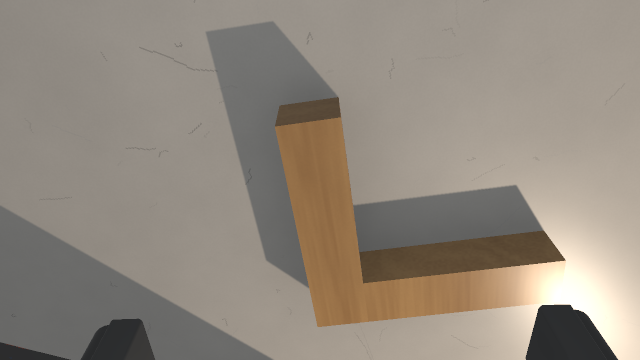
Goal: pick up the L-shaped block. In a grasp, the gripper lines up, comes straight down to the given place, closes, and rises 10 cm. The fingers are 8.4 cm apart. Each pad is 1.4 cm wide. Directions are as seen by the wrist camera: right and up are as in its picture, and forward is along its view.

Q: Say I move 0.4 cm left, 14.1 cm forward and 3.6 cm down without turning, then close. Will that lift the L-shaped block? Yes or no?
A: No
